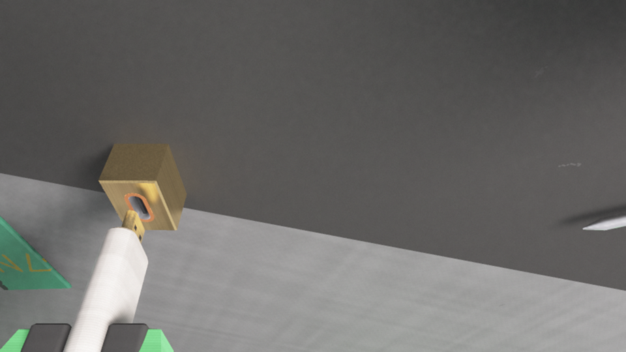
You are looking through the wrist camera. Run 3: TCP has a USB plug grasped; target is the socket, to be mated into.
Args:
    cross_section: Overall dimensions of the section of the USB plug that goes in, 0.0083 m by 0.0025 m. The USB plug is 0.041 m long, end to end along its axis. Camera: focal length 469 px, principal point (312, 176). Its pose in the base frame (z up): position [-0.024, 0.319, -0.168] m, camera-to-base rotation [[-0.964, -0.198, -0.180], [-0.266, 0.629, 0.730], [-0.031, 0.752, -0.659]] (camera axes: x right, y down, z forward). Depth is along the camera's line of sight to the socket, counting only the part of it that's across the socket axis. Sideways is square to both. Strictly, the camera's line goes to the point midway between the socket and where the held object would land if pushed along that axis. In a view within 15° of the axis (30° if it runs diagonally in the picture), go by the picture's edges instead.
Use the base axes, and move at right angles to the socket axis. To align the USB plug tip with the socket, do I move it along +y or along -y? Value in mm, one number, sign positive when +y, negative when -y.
-0.2
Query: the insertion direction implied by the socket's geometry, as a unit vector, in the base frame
[0.00, 0.00, -1.00]
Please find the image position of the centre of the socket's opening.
(139, 208)
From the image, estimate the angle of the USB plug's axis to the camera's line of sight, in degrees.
54°
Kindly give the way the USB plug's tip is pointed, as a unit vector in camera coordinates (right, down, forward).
[-0.02, -0.72, 0.69]
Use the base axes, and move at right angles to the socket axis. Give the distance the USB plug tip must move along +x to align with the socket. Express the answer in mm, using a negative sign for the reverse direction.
0.1
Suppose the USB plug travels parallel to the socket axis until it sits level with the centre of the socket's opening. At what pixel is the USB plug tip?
(140, 208)
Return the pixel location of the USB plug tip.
(135, 221)
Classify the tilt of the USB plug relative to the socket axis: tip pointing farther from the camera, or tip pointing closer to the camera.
farther
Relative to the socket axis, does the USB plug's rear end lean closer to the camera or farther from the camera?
closer
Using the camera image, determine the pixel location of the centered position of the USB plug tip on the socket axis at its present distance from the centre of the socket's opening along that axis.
(135, 220)
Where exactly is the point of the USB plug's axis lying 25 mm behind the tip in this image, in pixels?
(104, 325)
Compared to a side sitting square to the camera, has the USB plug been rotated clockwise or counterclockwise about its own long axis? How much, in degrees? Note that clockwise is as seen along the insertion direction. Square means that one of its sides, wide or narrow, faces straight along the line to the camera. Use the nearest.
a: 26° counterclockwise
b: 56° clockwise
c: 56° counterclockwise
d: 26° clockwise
a
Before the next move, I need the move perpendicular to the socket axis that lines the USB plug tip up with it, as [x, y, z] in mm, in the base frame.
[0.1, -0.2, 0.0]
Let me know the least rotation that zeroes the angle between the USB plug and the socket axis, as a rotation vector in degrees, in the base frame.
[-3, 2, 0]
